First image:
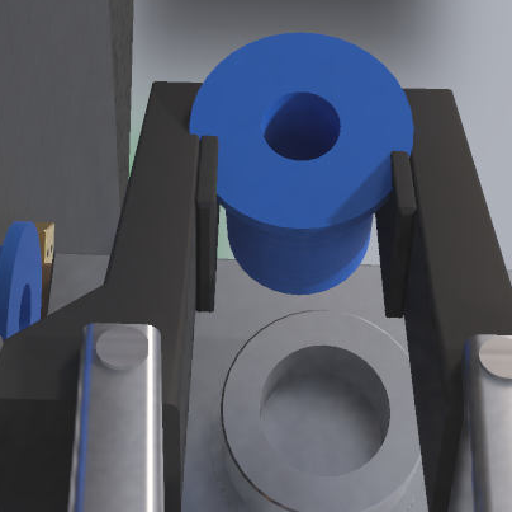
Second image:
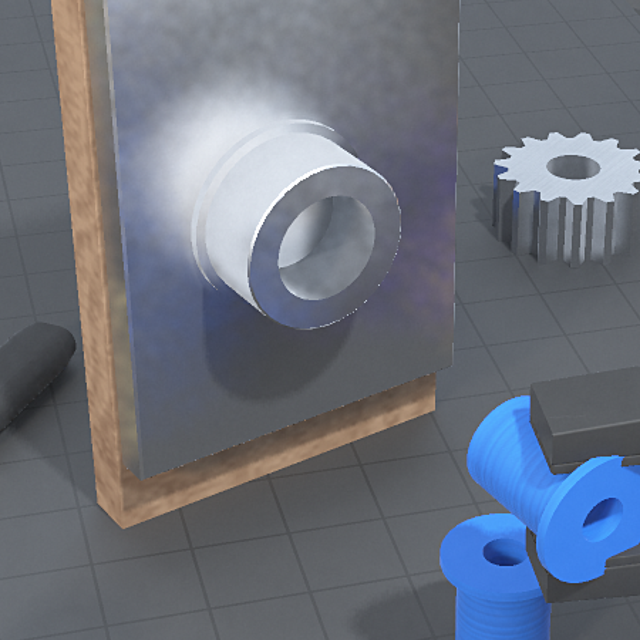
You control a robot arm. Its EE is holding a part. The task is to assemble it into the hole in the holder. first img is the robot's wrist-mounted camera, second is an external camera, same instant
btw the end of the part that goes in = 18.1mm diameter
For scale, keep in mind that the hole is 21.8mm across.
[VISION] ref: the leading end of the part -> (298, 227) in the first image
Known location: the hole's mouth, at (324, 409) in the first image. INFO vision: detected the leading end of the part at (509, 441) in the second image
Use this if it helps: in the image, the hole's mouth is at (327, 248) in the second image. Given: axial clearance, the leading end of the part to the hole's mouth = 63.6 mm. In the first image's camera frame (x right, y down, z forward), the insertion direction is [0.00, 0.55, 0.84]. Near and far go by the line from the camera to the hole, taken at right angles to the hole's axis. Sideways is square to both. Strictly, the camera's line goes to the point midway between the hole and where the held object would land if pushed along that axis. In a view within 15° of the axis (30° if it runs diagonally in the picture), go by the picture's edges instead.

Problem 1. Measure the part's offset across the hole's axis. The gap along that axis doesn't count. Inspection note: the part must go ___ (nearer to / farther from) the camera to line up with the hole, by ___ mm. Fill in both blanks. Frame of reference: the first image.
Nearer to, 2.8 mm

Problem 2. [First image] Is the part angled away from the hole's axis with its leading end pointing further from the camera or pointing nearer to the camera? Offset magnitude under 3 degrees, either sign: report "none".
none

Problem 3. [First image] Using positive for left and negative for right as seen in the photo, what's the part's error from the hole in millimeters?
+7.7 mm

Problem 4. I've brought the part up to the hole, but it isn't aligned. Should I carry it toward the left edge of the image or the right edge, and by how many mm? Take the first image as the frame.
The right edge, 7.7 mm

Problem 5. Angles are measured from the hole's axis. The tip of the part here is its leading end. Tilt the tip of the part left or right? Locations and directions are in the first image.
Left

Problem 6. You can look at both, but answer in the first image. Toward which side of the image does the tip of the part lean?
Right
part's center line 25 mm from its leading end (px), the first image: (301, 129)
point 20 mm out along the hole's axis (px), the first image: (332, 370)
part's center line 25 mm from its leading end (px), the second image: (599, 517)
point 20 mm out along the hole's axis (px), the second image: (386, 292)
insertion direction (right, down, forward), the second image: [-0.62, -0.44, 0.65]
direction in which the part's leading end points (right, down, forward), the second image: [-0.61, -0.47, 0.64]
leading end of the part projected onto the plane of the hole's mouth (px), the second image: (310, 287)
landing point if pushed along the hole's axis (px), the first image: (281, 384)

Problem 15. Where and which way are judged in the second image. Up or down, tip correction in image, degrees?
Down 2°

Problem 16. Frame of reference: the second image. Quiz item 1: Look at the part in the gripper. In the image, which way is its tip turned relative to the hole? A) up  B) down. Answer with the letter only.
A

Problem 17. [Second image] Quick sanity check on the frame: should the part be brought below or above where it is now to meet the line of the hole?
Above

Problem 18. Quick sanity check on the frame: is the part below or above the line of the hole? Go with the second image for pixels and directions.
Below
